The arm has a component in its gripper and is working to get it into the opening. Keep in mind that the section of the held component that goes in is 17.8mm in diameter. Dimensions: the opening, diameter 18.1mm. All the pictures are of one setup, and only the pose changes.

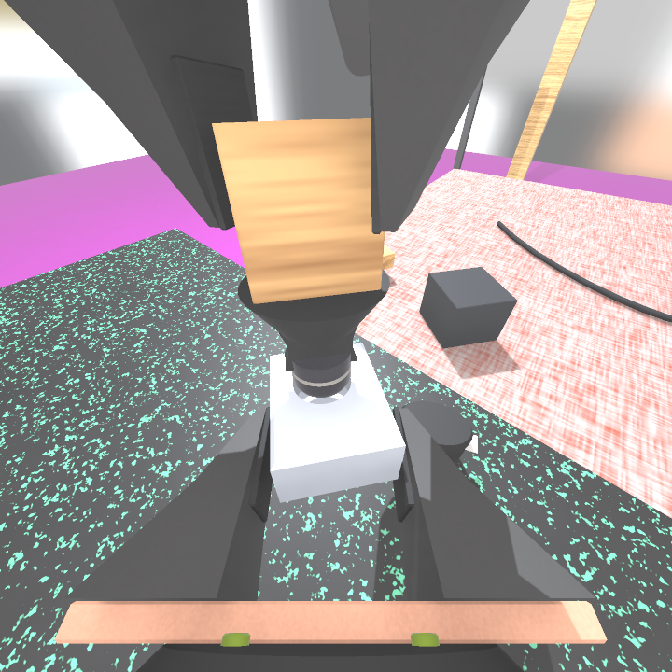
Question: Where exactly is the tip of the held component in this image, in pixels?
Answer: [322, 378]
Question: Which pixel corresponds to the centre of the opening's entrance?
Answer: [322, 381]
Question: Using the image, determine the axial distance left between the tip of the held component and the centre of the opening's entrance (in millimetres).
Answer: 1.2

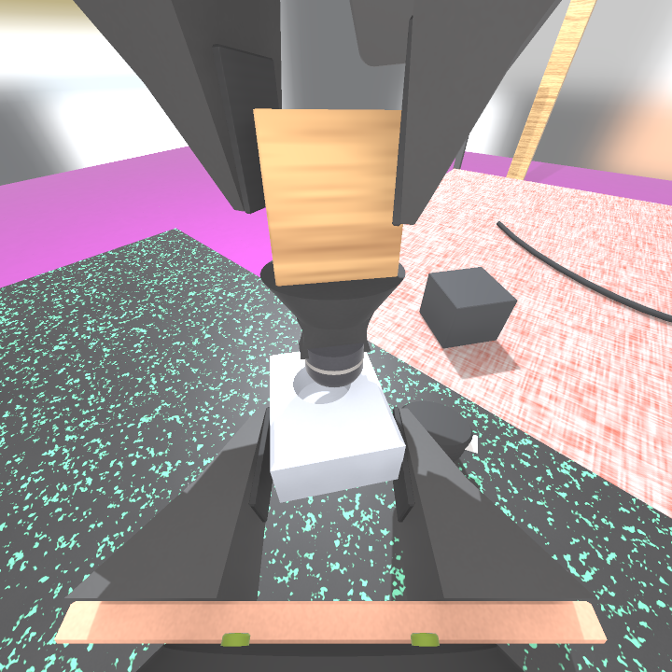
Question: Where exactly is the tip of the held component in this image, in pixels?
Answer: [334, 370]
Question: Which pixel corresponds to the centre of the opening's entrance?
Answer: [322, 381]
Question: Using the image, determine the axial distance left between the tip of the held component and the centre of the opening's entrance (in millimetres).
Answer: 2.1

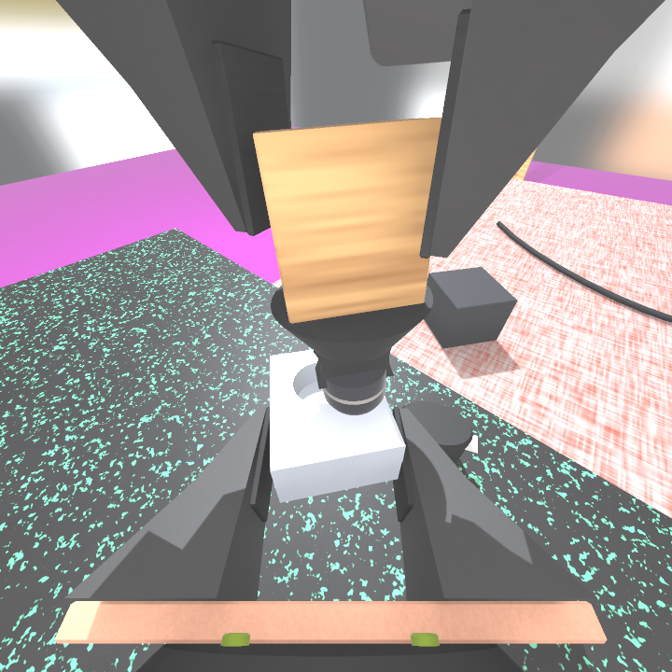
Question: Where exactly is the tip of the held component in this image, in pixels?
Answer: [354, 393]
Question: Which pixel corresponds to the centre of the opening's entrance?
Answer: [322, 381]
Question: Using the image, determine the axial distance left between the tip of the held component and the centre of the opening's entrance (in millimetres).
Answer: 0.4

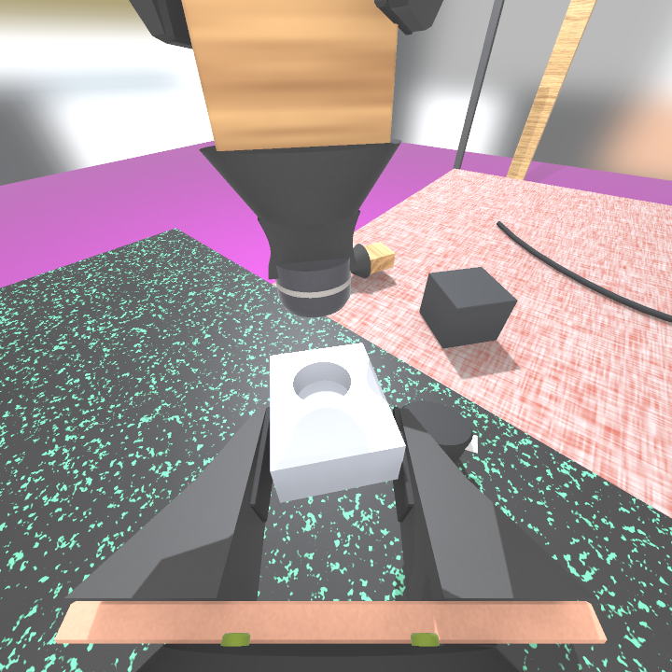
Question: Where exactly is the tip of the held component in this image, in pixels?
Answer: [315, 300]
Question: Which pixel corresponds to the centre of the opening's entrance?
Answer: [322, 381]
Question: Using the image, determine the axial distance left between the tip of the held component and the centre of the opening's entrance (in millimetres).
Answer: 28.7

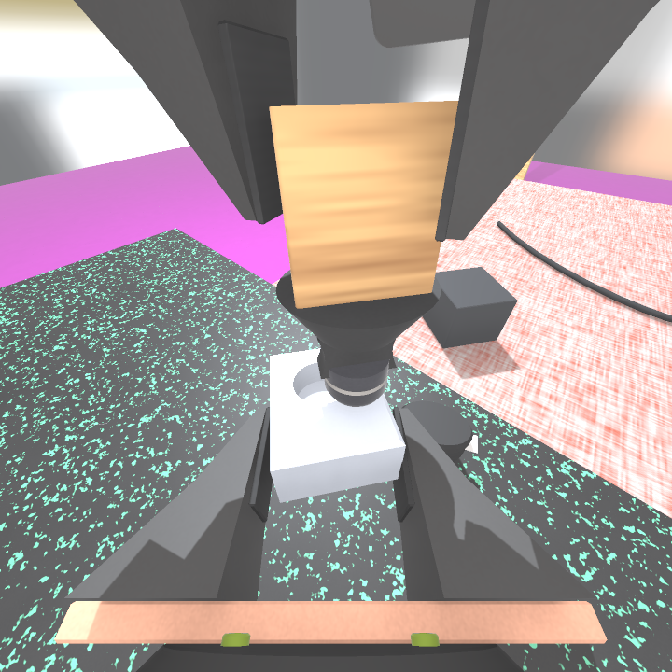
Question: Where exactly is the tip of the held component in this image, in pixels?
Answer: [355, 385]
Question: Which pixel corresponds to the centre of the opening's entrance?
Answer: [322, 381]
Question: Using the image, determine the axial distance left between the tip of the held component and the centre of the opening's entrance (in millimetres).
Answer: 2.8
